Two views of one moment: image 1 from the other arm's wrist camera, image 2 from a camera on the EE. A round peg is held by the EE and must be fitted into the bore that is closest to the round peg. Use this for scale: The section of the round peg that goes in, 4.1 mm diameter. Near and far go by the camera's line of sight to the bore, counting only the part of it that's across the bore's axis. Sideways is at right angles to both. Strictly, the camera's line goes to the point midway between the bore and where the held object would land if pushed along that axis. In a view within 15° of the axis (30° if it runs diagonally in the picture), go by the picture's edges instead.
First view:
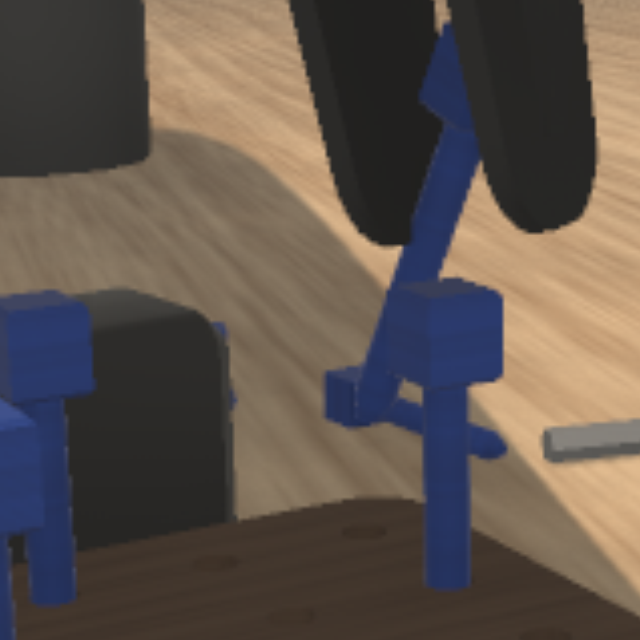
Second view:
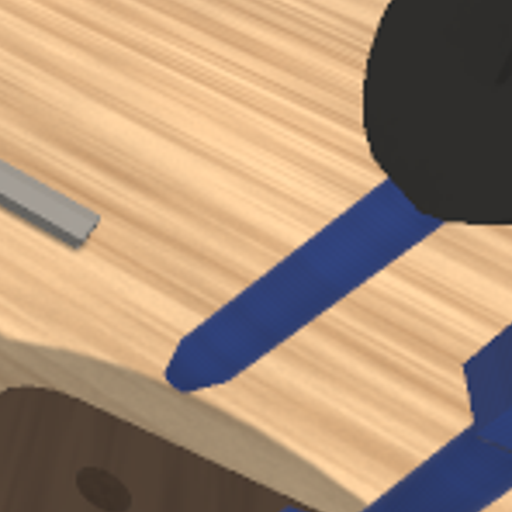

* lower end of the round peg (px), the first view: (366, 420)
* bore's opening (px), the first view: (364, 531)
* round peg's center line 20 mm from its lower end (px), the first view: (432, 229)
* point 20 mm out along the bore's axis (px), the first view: (358, 328)
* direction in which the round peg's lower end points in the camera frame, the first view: [-0.31, 0.88, 0.35]
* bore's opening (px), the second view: (103, 489)
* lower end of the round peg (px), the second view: (174, 382)
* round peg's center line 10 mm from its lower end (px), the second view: (304, 284)
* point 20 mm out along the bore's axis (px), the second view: (278, 302)
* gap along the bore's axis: 0.011 m
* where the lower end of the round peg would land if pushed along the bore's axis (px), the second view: (92, 473)
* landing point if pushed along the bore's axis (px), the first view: (369, 526)
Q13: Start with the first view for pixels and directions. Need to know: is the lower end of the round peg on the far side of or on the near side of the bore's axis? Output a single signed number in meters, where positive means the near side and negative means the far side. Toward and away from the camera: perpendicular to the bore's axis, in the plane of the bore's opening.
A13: -0.001
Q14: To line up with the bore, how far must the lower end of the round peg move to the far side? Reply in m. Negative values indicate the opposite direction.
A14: -0.001
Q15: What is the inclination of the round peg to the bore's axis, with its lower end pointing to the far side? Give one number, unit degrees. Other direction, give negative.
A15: 7.5
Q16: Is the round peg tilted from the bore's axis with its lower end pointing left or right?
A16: left
